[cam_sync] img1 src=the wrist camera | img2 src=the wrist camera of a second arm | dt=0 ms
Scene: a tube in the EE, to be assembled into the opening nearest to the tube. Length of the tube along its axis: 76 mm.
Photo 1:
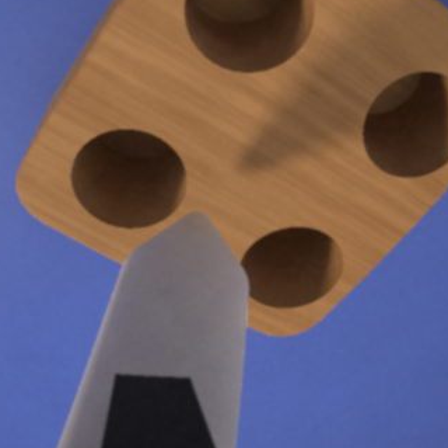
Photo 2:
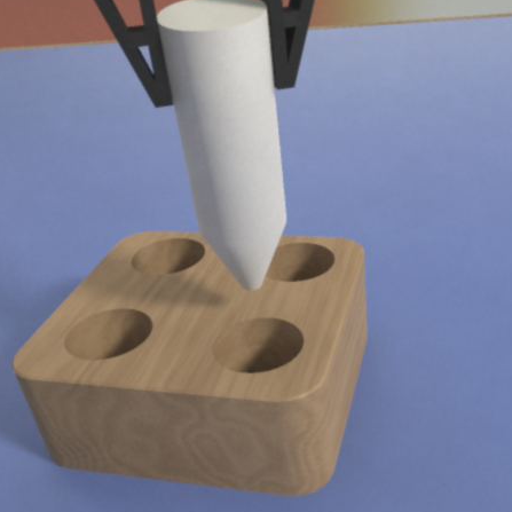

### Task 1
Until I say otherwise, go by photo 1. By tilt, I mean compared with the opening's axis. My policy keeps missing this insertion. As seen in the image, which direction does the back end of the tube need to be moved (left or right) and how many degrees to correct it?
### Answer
Right, 7 degrees
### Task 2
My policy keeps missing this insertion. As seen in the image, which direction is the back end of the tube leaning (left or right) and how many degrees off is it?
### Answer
Left, 7 degrees
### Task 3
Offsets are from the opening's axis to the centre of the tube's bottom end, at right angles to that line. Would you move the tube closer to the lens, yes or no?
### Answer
Yes
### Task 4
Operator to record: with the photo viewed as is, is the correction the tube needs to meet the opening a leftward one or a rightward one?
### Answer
Leftward
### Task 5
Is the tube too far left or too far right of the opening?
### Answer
right
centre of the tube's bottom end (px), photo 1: (196, 223)
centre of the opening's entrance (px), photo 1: (128, 181)
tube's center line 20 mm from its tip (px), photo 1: (184, 283)
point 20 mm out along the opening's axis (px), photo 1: (119, 234)
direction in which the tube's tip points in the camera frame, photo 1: [0.19, -0.39, 0.90]
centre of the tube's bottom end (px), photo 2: (251, 284)
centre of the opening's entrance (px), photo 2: (258, 343)
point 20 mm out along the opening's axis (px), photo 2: (248, 283)
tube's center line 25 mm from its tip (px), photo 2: (240, 211)
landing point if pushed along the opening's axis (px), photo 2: (255, 313)
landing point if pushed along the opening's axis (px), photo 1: (196, 196)
